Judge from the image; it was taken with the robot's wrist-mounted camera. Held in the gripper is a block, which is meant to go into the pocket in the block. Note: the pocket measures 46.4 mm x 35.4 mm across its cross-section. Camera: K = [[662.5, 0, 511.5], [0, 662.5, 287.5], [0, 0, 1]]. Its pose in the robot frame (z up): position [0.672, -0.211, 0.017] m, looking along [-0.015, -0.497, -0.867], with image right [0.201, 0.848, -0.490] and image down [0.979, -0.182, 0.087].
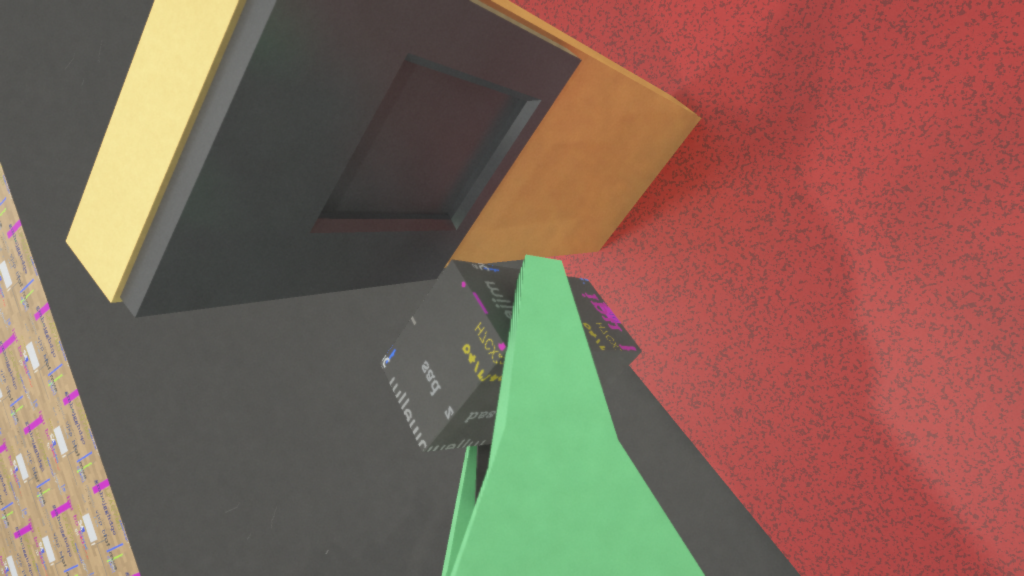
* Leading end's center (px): (488, 317)
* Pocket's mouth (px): (437, 159)
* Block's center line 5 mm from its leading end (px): (499, 335)
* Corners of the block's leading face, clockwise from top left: (451, 258), (586, 278), (517, 362), (379, 362)
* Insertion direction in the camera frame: [-0.68, -0.66, 0.32]
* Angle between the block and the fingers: 29 degrees
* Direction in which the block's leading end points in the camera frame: [-0.47, -0.70, 0.54]
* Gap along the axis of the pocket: 31 mm
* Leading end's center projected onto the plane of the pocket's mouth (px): (396, 225)
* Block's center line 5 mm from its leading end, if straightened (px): (505, 334)

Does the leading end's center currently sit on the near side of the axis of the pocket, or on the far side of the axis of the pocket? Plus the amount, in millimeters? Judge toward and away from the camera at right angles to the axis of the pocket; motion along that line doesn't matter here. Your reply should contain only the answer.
Far side, 7 mm

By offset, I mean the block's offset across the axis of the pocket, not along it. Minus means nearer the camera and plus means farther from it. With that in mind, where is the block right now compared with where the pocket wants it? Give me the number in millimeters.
+7 mm

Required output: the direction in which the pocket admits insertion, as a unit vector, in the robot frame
[-0.79, -0.62, 0.00]

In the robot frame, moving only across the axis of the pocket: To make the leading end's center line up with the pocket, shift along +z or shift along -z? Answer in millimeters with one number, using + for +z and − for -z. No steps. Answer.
0

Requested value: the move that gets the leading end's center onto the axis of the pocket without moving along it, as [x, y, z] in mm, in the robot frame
[-11.1, 14.1, -0.2]

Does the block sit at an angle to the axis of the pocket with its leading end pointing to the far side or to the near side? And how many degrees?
Far side, 15 degrees

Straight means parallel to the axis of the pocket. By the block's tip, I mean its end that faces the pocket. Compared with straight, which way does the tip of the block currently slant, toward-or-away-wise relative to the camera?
Away from the camera

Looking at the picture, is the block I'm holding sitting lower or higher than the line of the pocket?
lower

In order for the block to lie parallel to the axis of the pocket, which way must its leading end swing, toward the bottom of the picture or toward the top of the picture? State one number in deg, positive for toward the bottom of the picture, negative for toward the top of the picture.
10

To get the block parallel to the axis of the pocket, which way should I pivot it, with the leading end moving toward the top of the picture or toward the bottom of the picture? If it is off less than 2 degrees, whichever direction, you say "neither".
Down

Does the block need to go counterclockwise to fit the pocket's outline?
No

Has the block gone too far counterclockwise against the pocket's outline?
Yes

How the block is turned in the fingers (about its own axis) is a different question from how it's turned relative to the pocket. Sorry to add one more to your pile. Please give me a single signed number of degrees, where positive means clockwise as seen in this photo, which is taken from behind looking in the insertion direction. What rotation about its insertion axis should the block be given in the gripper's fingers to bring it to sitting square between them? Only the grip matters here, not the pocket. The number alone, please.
-23

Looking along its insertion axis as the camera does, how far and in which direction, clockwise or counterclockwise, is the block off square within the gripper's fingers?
It's 23° clockwise off square in the fingers.
